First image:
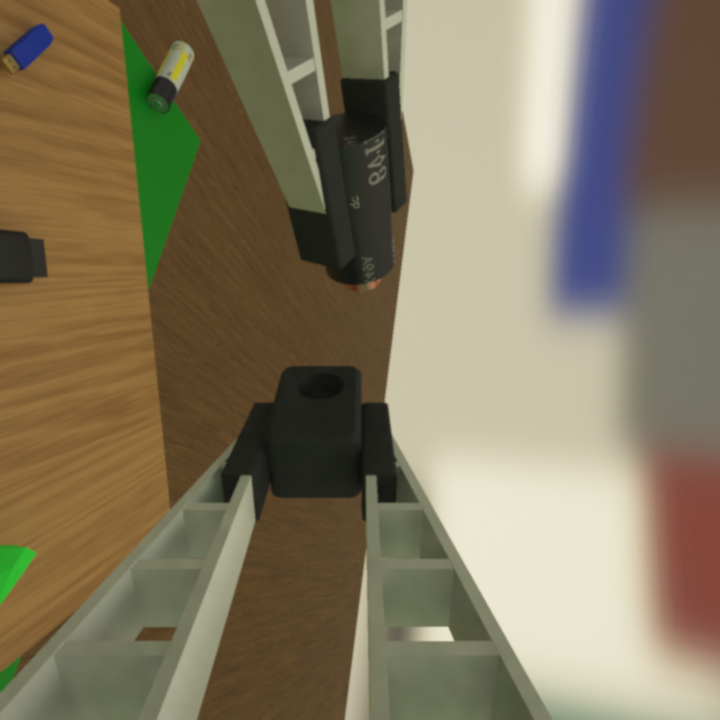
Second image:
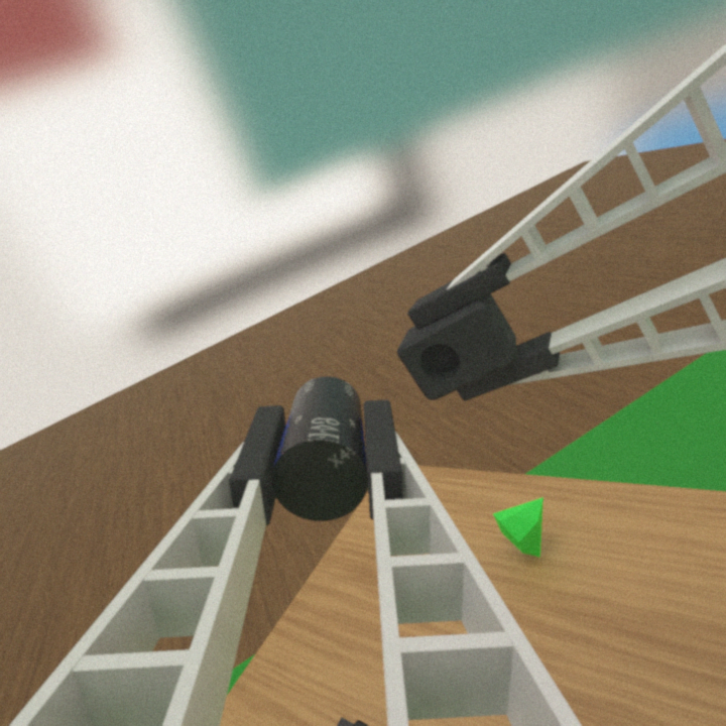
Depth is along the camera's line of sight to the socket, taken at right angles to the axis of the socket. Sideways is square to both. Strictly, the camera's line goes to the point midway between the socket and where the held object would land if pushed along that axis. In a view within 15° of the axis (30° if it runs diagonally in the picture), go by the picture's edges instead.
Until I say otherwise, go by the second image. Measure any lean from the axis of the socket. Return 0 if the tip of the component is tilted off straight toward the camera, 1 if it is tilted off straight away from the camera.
1

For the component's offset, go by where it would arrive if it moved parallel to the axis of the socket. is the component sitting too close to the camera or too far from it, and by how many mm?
too far from the camera, 18.6 mm

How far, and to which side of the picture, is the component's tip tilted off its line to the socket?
14° to the left

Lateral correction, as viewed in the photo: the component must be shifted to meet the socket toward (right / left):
Right
